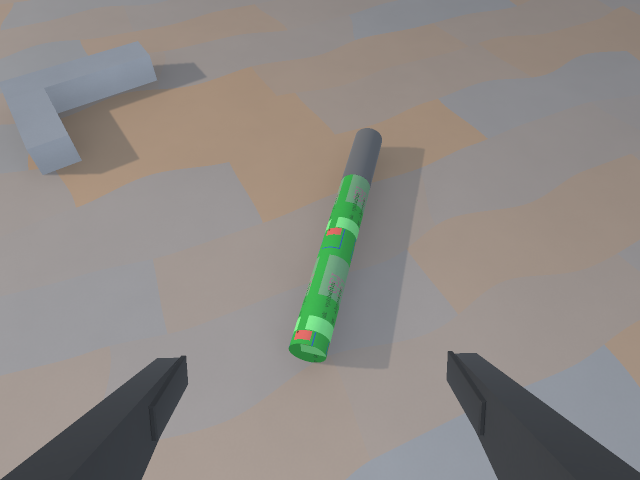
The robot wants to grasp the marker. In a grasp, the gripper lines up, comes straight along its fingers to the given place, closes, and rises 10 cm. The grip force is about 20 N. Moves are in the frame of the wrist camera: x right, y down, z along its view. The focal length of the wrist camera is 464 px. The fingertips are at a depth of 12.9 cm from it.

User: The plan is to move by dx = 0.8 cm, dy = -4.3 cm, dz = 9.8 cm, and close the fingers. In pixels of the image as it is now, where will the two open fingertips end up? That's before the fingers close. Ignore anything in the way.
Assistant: [260, 226] and [407, 224]

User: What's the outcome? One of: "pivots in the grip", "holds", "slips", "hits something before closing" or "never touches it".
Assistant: holds

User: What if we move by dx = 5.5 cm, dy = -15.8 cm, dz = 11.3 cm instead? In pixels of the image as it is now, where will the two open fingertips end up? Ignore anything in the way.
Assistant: [356, 4] and [493, 3]

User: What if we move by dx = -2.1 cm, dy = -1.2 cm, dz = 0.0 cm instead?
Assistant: [111, 327] and [371, 323]

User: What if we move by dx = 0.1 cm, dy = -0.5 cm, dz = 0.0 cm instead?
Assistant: [192, 351] and [451, 347]
